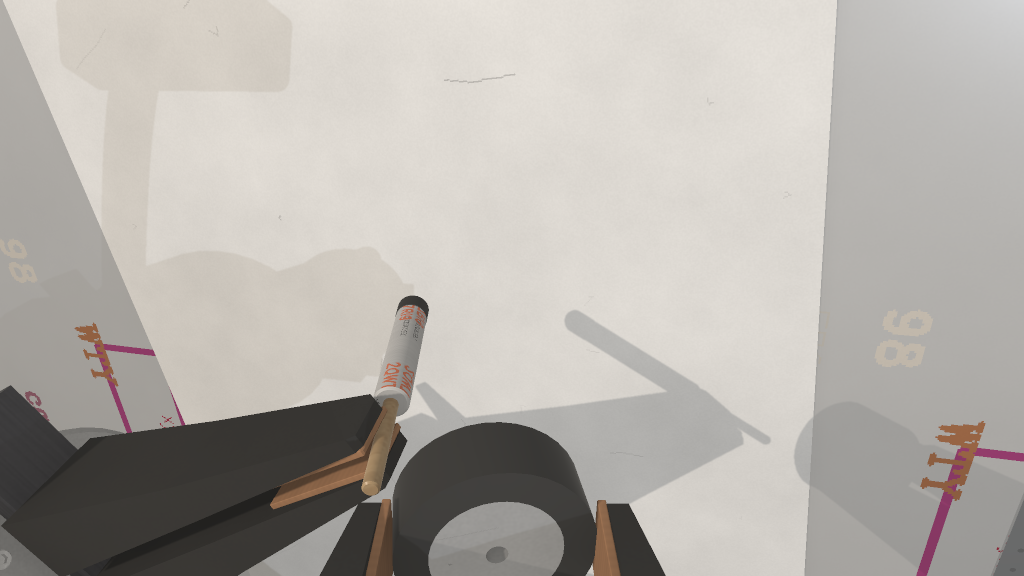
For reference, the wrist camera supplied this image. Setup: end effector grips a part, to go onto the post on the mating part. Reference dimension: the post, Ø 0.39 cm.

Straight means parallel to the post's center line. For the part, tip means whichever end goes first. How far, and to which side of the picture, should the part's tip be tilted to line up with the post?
8° to the right
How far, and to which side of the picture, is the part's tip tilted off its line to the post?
8° to the left
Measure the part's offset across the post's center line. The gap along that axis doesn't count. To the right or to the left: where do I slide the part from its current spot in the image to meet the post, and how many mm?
To the left, 24 mm
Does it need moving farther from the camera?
Yes.
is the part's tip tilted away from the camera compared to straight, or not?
yes
